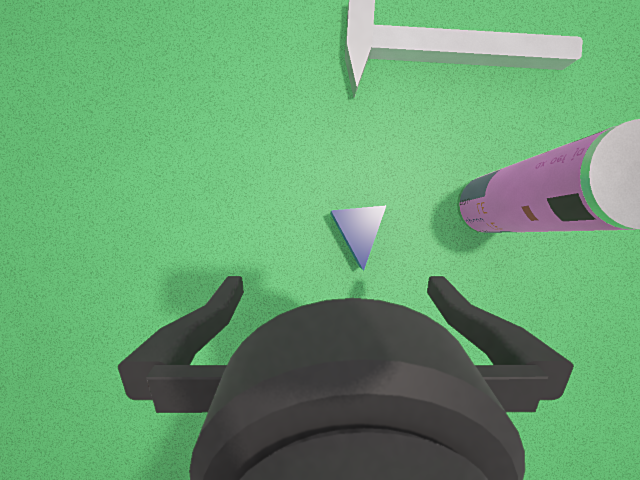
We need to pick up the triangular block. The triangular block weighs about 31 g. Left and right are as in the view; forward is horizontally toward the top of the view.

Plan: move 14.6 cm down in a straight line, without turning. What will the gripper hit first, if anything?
The table
